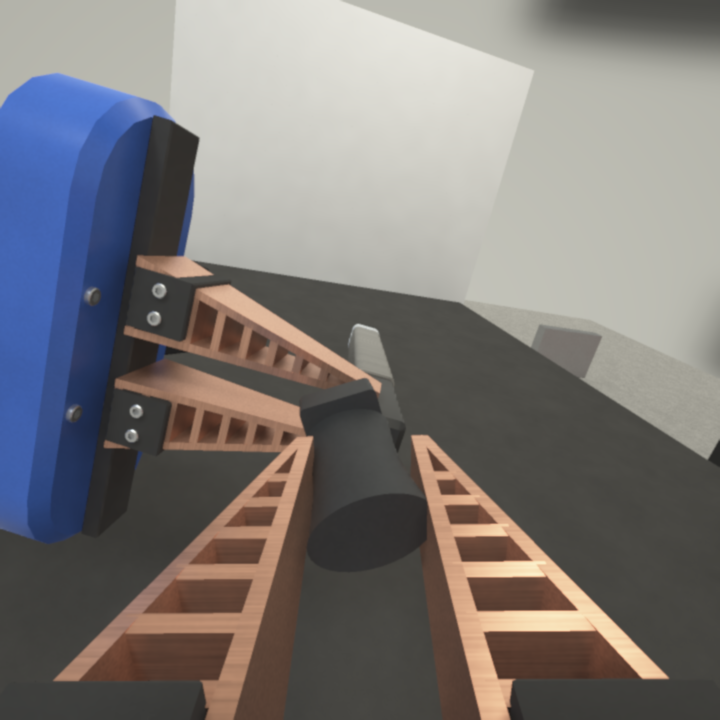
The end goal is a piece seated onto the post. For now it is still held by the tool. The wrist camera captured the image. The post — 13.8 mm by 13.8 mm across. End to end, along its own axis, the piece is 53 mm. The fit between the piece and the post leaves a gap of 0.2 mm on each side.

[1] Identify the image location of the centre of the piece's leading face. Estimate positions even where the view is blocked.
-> (343, 419)
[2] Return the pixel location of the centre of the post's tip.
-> (377, 441)
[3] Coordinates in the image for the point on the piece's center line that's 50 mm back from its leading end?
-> (369, 521)
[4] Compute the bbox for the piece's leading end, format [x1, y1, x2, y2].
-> [298, 376, 386, 461]
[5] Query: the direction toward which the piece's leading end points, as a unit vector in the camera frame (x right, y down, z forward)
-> [-0.12, -0.21, 0.97]
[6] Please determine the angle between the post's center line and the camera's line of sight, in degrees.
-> 24 deg
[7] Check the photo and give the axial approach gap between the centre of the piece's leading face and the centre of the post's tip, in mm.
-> 1.7 mm
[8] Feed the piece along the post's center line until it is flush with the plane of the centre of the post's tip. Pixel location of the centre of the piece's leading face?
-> (343, 417)
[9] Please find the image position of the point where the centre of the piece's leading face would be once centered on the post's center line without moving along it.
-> (378, 444)
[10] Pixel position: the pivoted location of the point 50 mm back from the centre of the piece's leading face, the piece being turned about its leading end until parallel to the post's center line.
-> (338, 531)
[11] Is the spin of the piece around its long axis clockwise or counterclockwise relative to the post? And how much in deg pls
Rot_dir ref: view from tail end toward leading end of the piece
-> Counterclockwise, 32 deg
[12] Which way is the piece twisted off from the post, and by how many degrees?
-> Counterclockwise, 32°
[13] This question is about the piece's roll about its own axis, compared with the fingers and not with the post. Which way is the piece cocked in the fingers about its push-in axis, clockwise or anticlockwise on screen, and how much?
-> anticlockwise, 14°
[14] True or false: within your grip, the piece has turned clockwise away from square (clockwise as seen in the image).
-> False
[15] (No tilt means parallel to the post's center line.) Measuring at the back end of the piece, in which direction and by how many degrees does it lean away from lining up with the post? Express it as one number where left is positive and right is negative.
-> -6°
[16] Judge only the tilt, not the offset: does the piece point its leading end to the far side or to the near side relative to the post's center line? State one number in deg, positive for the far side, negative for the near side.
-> 1
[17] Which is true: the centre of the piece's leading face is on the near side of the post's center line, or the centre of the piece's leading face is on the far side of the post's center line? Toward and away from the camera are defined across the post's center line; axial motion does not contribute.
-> Near side
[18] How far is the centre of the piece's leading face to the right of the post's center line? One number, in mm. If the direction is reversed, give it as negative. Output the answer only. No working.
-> -9.2
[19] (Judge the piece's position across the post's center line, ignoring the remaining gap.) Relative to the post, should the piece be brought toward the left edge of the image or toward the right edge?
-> It should be brought toward the right edge.
